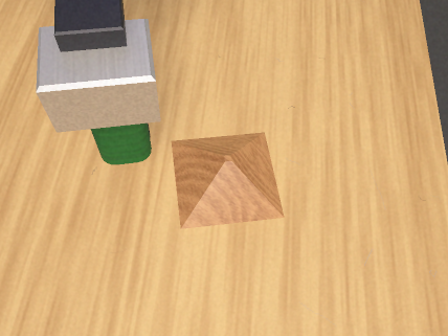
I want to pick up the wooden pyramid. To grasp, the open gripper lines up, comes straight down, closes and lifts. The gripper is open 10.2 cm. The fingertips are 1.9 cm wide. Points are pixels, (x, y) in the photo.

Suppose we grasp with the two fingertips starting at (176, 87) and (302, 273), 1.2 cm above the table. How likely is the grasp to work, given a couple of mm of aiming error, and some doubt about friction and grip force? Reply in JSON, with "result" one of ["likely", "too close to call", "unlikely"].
{"result": "unlikely"}
